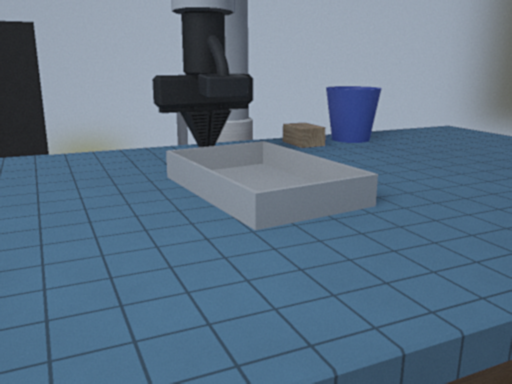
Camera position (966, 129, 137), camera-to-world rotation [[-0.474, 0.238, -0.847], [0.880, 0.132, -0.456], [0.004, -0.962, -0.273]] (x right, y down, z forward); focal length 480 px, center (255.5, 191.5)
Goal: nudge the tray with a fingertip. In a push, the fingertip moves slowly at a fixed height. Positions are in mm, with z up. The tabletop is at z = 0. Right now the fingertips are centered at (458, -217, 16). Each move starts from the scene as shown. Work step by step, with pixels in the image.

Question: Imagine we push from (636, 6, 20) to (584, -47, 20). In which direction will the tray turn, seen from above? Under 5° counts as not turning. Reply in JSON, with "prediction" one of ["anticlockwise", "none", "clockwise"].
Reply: Center of mass: (260, 181)
Path: (317, 214) to (284, 189)
The line of the push goes through the center of mass.
That leaves almost no lever to turn it.
Answer: {"prediction": "none"}

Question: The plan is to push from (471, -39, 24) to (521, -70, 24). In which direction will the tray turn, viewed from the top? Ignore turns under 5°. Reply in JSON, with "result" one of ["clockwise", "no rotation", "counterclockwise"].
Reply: Center of mass: (260, 181)
Path: (334, 162) to (290, 168)
Looking along the push, its line passes 18 mm left of the center of mass.
Pushing on the left turns it clockwise.
Answer: {"result": "clockwise"}

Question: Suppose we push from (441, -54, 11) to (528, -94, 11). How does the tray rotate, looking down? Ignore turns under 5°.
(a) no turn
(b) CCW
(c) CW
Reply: Center of mass: (260, 181)
Path: (330, 167) to (265, 179)
Looking along the push, its line passes 1 mm left of the center of mass.
That leaves almost no lever to turn it.
Answer: a

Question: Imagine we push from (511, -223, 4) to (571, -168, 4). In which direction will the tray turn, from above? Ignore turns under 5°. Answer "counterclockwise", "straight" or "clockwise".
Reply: Center of mass: (260, 181)
Path: (178, 169) to (184, 186)
Looking along the push, its line passes 78 mm right of the center of mass.
Pushing on the right turns it counterclockwise.
Answer: counterclockwise
